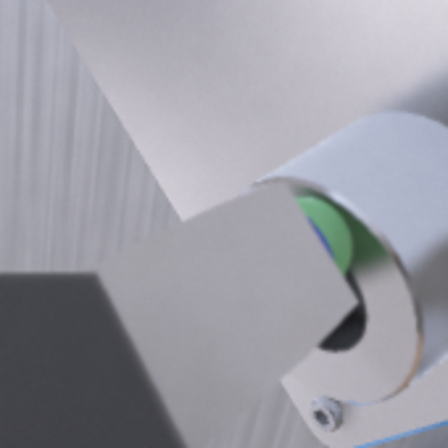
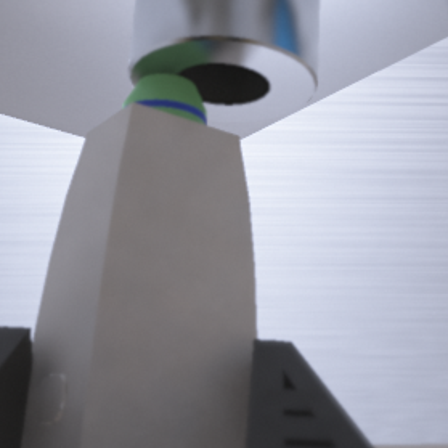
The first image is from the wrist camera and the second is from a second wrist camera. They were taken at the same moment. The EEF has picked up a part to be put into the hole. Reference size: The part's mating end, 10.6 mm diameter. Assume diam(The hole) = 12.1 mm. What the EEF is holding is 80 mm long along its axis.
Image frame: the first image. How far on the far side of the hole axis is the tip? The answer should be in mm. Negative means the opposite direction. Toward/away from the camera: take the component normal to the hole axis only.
-5.6
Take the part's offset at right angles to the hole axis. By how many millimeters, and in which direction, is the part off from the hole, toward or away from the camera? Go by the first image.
5.6 mm toward the camera
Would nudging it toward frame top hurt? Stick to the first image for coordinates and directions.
Yes
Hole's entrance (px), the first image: (314, 295)
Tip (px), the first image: (319, 234)
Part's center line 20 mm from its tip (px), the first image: (161, 337)
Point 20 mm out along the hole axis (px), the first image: (161, 398)
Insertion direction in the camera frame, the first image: [0.77, -0.47, 0.43]
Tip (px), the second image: (166, 86)
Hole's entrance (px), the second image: (222, 85)
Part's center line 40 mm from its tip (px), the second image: (137, 416)
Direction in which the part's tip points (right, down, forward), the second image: [0.05, -0.94, 0.34]
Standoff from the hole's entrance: 0.2 mm
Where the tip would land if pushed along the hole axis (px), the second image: (167, 85)
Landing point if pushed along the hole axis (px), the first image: (320, 234)
